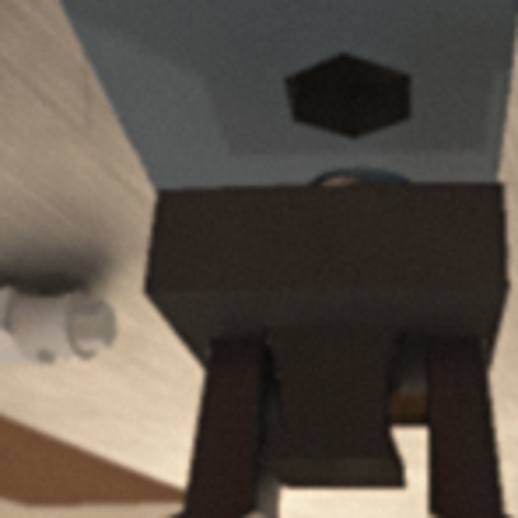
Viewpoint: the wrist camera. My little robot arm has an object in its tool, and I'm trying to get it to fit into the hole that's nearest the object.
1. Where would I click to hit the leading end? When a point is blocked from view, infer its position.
(345, 200)
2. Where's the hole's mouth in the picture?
(349, 98)
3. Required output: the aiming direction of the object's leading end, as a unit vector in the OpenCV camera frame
[0.00, -0.95, 0.32]
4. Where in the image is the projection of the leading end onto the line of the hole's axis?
(345, 185)
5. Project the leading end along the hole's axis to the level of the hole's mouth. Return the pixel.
(349, 114)
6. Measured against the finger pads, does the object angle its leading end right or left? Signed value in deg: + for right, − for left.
0.0
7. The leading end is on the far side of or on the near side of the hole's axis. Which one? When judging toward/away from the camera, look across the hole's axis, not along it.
Far side
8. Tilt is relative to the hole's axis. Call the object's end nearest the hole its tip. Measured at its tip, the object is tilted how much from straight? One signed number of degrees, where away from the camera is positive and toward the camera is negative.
-2.1°
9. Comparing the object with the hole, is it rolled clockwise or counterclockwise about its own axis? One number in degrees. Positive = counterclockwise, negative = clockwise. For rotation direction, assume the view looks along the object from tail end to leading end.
0.0
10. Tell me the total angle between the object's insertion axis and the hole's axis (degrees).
2.1°
